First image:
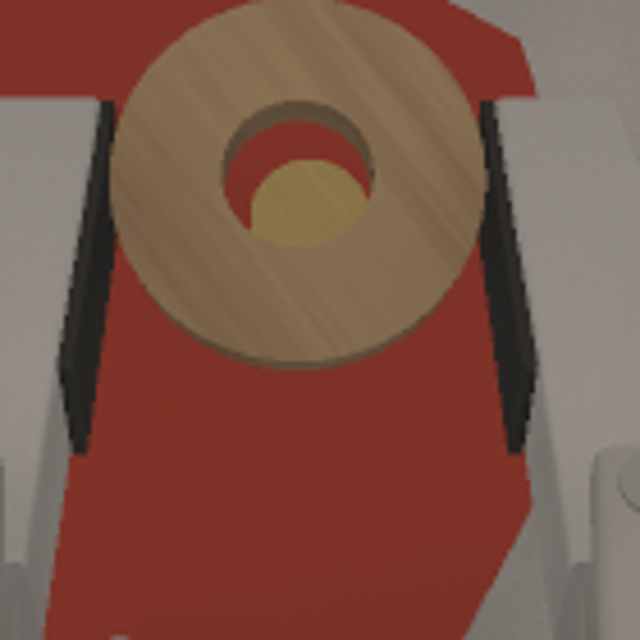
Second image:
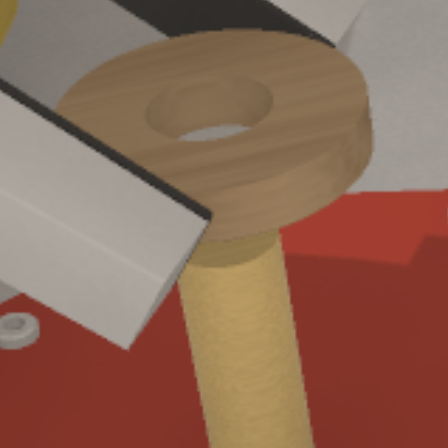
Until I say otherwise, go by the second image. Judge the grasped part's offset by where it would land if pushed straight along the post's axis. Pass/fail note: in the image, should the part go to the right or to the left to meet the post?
To the left
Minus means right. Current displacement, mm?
-1 mm
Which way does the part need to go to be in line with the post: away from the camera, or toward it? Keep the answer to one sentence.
It needs to go toward the camera.
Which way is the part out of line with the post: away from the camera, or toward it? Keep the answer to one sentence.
It is out of line away from the camera.
